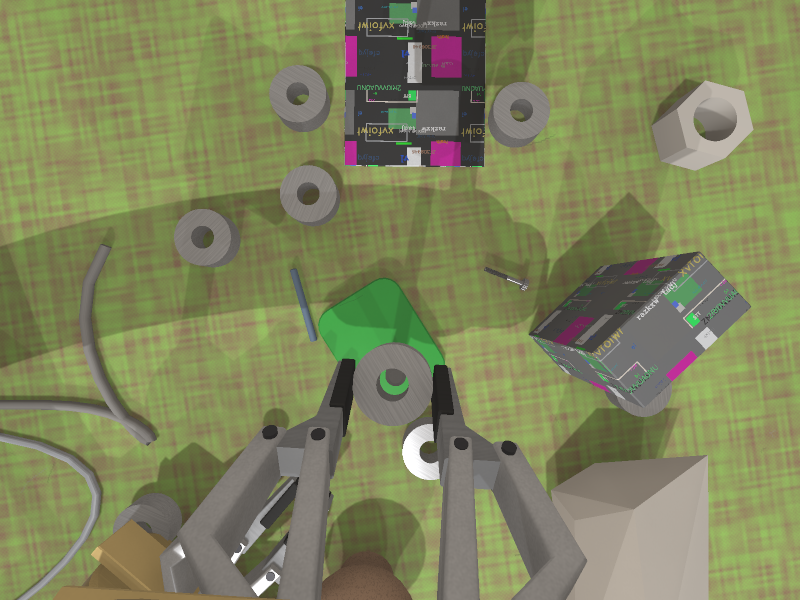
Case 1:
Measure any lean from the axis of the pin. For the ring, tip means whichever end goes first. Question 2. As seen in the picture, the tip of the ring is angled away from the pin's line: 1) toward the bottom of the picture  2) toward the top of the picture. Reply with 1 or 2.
1

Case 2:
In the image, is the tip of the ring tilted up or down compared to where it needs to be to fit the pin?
down

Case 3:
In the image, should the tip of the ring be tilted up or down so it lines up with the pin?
up

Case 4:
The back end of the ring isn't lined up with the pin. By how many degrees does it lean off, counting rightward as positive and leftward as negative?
-3°

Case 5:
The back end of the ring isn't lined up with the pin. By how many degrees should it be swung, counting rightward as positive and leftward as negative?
+3°

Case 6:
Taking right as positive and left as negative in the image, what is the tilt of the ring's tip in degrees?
3°

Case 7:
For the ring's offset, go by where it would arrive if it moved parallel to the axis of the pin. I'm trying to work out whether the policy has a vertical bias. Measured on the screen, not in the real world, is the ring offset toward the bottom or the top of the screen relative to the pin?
Bottom

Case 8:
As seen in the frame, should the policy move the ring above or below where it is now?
Above

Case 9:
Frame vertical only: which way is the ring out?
Toward the bottom
